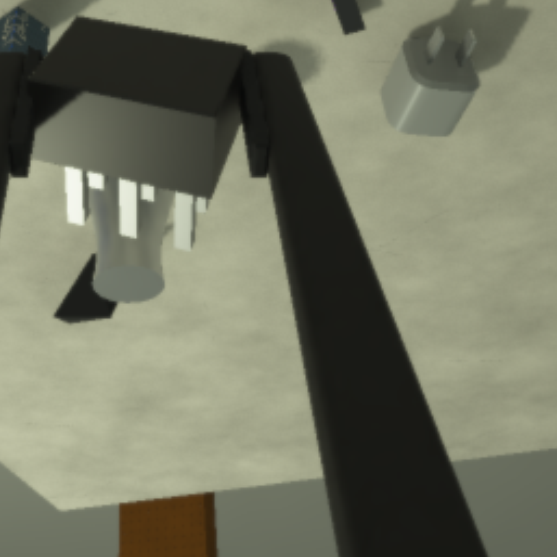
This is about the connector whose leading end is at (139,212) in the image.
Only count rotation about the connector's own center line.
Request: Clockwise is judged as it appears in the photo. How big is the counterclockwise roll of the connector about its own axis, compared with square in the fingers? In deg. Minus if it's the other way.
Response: -18.6

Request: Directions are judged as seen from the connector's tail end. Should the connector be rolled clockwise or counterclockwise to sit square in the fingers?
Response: Counterclockwise

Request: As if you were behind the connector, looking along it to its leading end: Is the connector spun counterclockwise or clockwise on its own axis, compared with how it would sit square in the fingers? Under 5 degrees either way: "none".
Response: Clockwise

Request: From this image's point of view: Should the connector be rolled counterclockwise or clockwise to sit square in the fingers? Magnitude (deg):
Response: Counterclockwise, 18.6 degrees
